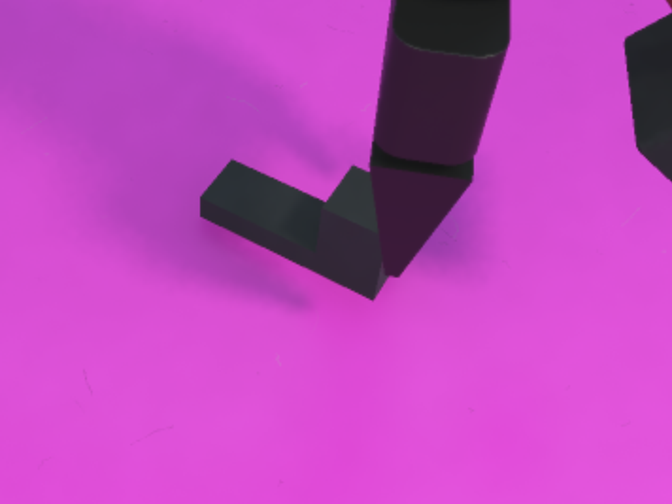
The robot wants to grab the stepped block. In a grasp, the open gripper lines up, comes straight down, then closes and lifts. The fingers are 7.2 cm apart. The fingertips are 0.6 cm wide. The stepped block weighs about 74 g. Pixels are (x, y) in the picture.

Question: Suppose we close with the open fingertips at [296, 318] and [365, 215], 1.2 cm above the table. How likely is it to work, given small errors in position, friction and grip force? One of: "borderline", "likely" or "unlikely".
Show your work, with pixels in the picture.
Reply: Way in: clear.
The fingers overlap it by 3.8 cm from their tips.
Width at the pads: 3.1 cm
Once gripped, the pads press on it about 5° from head-on.
Weight: about 74 g
Center of mass: [326, 225], 1.2 cm horizontally from the middle of where it's gripped
The pads can hold that.
Answer: likely
